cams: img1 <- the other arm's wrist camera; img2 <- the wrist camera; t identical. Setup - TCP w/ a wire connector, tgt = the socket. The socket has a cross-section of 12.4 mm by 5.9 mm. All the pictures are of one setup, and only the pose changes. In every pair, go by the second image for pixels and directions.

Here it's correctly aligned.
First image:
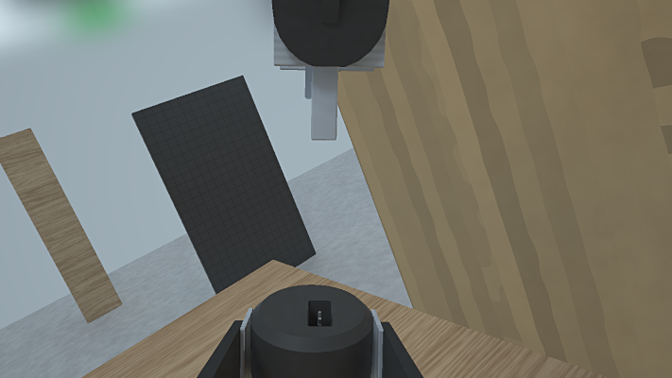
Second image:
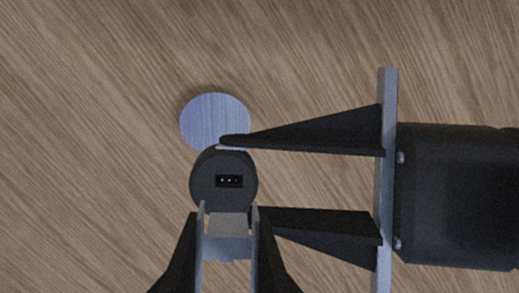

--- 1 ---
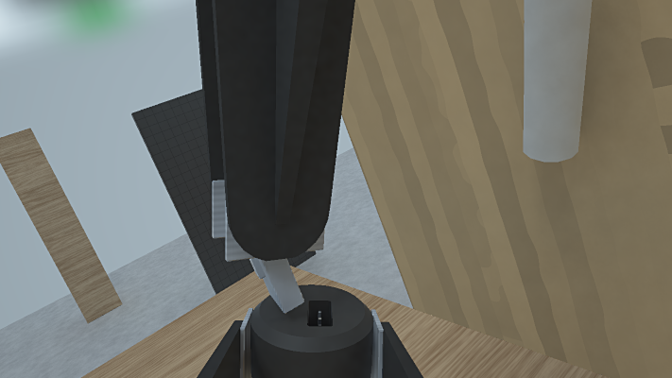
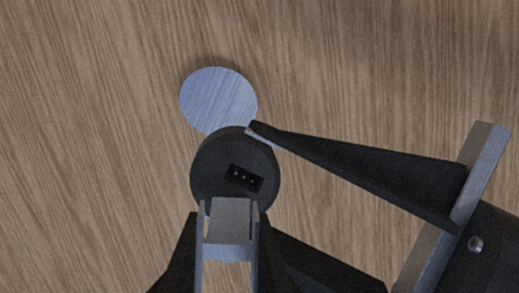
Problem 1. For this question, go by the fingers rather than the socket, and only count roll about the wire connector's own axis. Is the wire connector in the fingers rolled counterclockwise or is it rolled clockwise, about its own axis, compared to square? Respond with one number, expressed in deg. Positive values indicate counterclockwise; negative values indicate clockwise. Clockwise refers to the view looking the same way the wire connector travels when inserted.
1
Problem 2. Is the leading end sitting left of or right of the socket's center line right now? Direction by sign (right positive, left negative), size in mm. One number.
-4.2
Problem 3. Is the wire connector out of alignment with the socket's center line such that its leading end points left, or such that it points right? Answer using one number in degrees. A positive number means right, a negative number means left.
3
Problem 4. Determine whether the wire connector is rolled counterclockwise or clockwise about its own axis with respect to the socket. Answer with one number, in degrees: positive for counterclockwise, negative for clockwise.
24
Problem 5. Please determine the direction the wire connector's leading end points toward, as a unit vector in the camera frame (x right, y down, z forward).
[0.03, -0.40, 0.92]

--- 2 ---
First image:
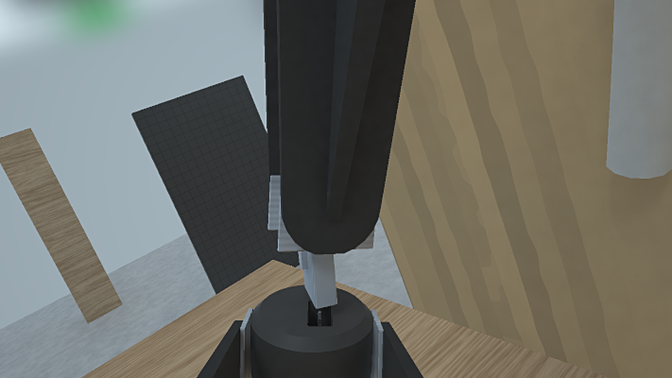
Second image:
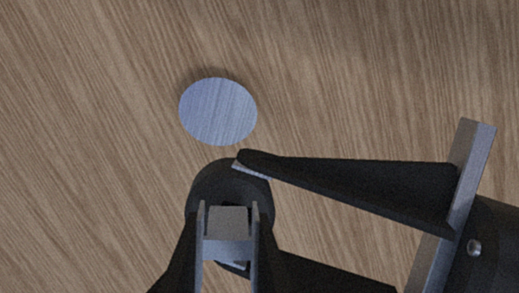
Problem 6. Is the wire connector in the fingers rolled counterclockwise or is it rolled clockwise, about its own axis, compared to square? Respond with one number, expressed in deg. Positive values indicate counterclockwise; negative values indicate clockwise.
0
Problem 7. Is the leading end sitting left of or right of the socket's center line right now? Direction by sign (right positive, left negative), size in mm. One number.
-3.3
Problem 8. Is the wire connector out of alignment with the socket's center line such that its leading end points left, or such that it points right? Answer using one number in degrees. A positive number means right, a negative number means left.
-1
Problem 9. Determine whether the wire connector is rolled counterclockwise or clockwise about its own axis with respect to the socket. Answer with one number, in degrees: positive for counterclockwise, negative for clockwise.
15
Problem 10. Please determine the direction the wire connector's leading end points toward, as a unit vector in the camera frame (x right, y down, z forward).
[-0.03, -0.17, 0.98]
